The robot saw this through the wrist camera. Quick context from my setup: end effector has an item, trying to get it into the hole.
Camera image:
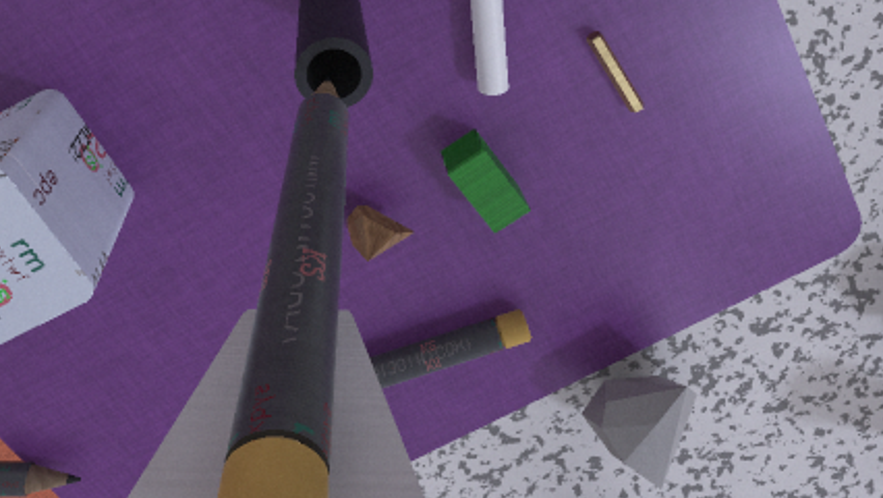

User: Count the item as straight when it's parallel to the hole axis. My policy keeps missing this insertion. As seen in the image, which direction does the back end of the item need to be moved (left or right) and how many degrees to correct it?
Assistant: Right, 4 degrees

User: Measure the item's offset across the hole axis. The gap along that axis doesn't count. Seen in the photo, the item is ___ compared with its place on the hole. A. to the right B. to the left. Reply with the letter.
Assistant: B
